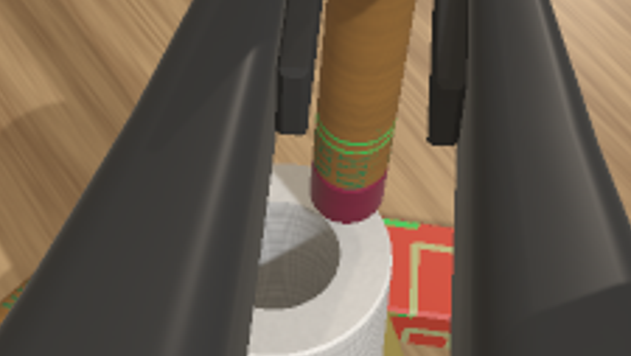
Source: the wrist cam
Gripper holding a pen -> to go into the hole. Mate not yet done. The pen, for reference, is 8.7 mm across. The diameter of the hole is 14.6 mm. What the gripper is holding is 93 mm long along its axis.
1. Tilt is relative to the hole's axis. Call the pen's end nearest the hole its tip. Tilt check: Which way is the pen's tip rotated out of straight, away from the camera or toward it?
The tip is rotated 9.2° away from the camera.
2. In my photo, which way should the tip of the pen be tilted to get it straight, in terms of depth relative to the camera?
Toward the camera
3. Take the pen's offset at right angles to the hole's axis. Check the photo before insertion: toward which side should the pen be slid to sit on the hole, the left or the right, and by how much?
The left, 7.7 mm
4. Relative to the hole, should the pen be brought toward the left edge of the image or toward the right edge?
It should be brought toward the left edge.
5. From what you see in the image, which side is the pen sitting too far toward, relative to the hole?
The right
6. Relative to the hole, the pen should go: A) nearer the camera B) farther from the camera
A
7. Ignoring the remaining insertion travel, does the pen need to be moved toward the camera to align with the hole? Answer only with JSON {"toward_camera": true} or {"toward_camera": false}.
{"toward_camera": true}
